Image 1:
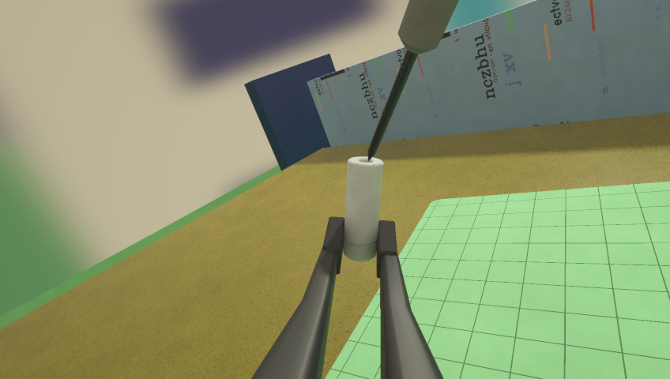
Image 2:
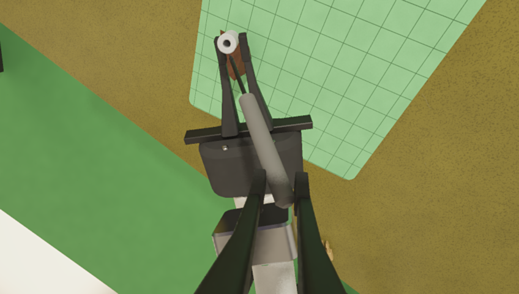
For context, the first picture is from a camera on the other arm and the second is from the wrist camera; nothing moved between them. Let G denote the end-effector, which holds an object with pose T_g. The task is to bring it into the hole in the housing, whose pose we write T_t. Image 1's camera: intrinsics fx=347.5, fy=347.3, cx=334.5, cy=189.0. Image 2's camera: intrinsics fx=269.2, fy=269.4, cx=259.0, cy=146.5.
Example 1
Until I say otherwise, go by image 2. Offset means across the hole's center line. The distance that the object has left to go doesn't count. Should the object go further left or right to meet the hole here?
left
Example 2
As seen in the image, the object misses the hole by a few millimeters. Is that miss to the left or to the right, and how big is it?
To the right, 1 mm
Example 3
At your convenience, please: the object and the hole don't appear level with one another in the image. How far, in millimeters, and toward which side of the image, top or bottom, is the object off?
Toward the bottom, 5 mm
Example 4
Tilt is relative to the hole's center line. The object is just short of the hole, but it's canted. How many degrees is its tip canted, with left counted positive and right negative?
+17°
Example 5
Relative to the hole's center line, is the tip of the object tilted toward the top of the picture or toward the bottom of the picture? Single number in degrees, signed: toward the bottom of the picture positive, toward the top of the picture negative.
-28
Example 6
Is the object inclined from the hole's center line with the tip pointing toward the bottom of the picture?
no
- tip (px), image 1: x=368, y=160
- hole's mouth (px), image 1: x=365, y=160
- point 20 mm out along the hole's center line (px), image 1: x=370, y=86
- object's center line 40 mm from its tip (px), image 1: x=430, y=7
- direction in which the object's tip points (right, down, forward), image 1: [-0.20, 0.62, 0.76]
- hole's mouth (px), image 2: x=226, y=43
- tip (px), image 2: x=229, y=54
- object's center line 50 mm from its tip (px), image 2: x=256, y=124
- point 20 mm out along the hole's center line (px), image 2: x=222, y=48
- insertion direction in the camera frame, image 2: [0.00, -0.45, 0.89]
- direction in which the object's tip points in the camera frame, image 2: [-0.29, -0.80, 0.53]
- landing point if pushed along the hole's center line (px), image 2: x=229, y=54
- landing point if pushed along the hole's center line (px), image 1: x=367, y=165
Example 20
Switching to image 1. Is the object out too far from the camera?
No
